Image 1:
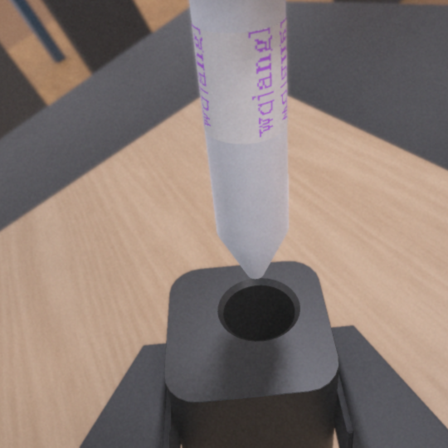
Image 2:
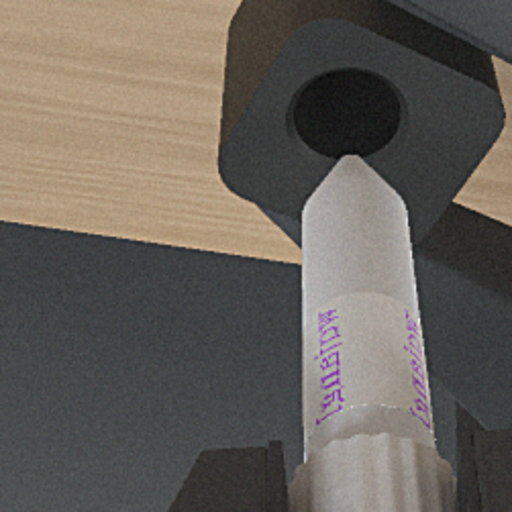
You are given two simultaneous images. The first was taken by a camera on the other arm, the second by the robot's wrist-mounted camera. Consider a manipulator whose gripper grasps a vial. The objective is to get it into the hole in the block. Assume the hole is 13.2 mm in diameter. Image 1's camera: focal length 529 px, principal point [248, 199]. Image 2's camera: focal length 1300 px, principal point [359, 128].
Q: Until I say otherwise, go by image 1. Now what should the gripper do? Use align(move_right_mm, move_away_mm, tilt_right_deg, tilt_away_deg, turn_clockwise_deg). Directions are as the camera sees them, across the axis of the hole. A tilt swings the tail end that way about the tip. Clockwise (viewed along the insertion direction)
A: align(0.1, 0.1, 0, 0, 0)
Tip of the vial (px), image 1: [255, 272]
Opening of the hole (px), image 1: [258, 307]
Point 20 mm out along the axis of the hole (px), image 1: [253, 223]
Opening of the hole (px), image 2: [347, 120]
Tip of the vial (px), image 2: [350, 164]
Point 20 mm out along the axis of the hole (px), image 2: [354, 221]
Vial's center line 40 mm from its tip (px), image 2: [367, 420]
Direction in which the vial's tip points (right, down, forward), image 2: [-0.04, -0.56, 0.83]
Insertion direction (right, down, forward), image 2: [-0.04, -0.56, 0.83]
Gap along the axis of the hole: 9 mm
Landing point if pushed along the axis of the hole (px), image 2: [347, 121]
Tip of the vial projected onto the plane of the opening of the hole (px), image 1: [258, 308]

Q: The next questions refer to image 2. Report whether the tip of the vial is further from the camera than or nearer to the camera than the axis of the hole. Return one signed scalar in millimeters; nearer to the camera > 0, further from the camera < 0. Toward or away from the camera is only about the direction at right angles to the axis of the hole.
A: 0
